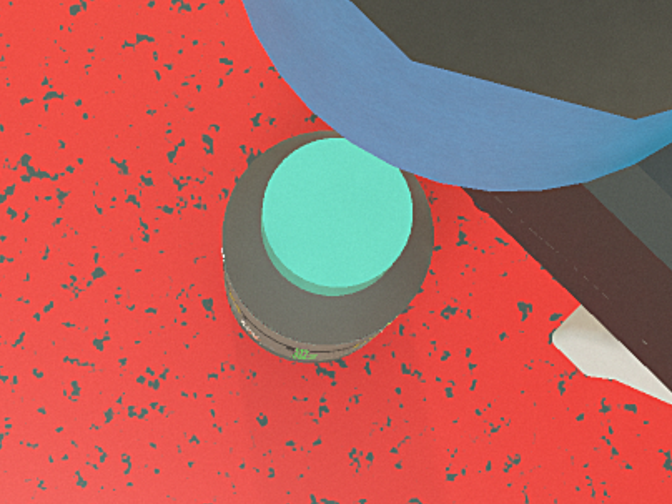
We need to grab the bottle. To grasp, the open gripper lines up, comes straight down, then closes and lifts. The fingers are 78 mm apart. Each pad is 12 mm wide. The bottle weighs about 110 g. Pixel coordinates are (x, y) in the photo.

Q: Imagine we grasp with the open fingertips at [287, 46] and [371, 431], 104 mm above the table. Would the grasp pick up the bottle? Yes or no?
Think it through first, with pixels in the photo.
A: Way in: clear.
The fingers overlap it by 22 mm from their tips.
Width at the pads: 28 mm
Once gripped, the pads press on it about 15° from head-on.
Weight: about 110 g
Center of mass: [321, 252], 1 mm horizontally from the middle of where it's gripped
The pads can hold that.
Answer: Yes
